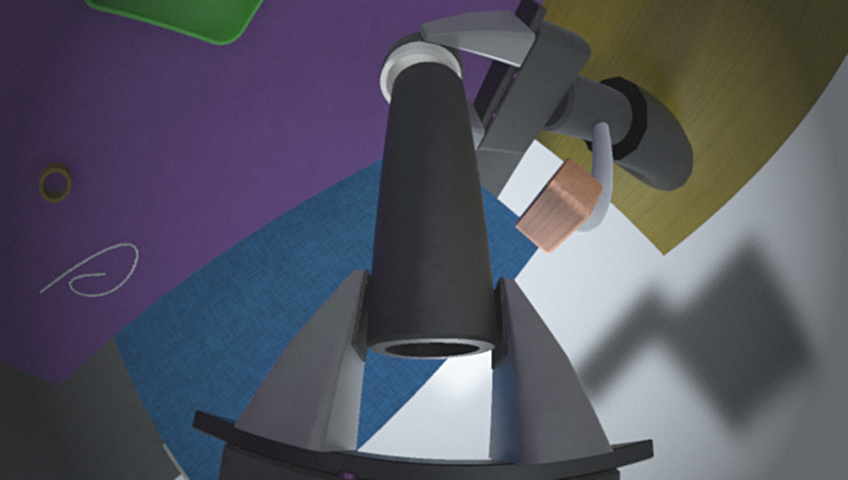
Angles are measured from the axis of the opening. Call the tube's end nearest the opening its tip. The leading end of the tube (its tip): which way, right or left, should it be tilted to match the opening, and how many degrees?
Right, 4.5°
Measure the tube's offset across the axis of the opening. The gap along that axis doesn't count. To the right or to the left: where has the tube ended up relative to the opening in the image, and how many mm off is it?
To the right, 4.7 mm
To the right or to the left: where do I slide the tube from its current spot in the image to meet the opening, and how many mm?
To the left, 4.7 mm
